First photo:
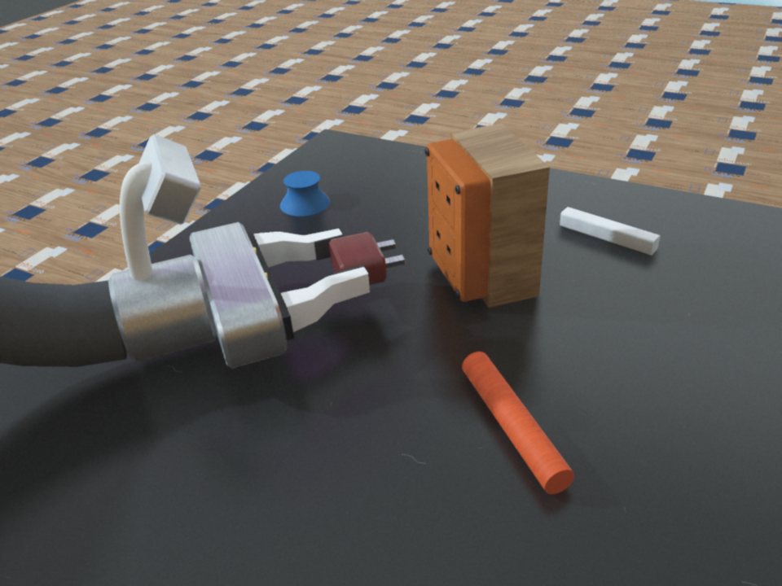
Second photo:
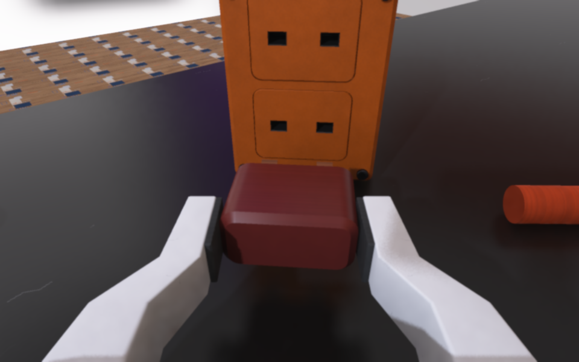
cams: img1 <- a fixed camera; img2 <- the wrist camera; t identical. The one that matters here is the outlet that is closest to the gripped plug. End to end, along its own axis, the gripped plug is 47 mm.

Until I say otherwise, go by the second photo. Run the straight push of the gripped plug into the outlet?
Yes. It's lined up and straight, so guide it straight in.
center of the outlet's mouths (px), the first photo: (443, 242)
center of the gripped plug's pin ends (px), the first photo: (399, 251)
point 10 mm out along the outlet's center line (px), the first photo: (430, 245)
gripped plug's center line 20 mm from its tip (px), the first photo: (372, 257)
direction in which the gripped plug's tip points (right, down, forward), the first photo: [0.96, -0.21, 0.20]
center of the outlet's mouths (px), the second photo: (301, 126)
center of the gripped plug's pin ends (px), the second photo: (297, 164)
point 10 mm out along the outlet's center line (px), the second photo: (300, 136)
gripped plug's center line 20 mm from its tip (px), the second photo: (293, 193)
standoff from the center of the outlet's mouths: 33.7 mm
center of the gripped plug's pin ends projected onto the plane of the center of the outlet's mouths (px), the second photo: (301, 126)
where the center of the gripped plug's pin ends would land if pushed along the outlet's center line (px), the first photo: (443, 242)
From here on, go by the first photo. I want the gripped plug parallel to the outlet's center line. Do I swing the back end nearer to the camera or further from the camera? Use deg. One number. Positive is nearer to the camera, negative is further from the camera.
0
